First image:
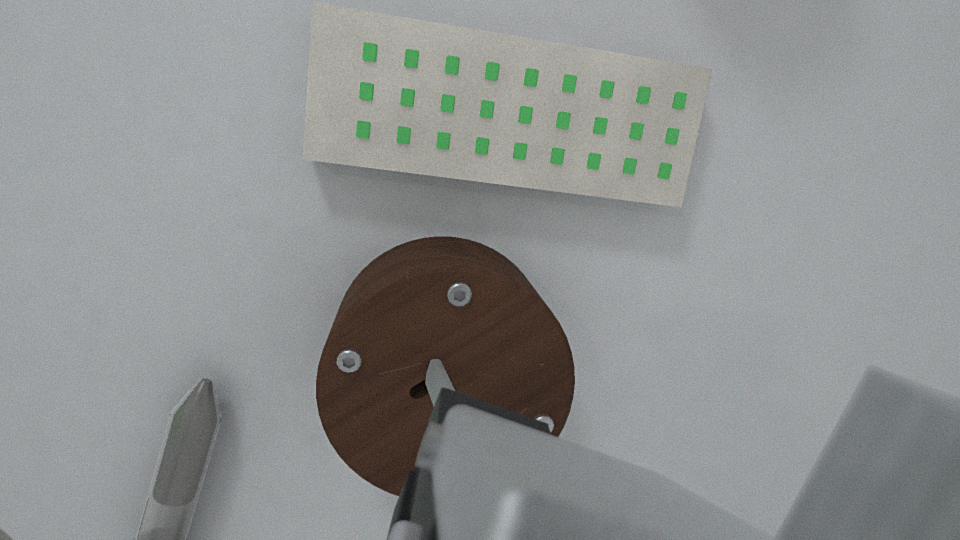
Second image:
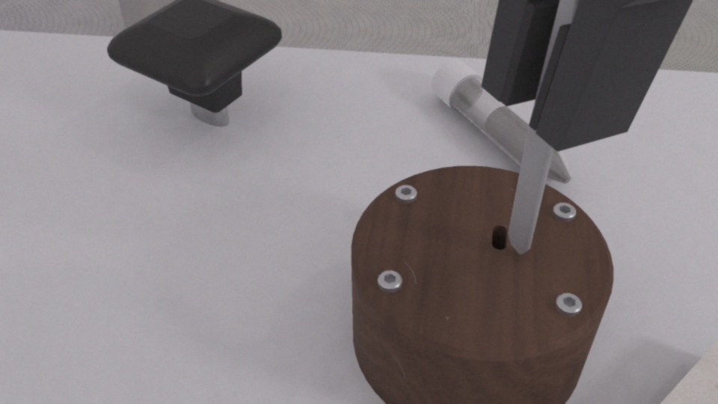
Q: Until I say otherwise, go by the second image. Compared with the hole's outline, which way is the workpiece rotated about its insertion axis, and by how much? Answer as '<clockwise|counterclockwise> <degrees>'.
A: counterclockwise 40
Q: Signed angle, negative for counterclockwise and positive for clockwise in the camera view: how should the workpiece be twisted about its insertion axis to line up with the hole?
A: 40°
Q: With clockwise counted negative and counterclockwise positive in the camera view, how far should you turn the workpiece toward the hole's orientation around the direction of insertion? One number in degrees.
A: -40°
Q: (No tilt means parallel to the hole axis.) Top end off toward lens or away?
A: toward
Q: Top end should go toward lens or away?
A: away
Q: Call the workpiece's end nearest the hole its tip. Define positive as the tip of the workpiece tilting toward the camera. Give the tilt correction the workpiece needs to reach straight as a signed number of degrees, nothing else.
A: 7
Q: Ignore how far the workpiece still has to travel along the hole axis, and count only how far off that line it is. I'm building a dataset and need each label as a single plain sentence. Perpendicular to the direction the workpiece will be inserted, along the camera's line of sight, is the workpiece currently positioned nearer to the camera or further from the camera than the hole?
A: It is positioned nearer to the camera.
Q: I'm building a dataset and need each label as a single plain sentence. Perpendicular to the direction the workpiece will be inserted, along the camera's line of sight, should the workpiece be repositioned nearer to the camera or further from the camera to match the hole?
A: It should be repositioned further from the camera.
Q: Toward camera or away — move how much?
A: 4.3 mm away from the camera.
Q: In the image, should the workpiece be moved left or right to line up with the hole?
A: Left
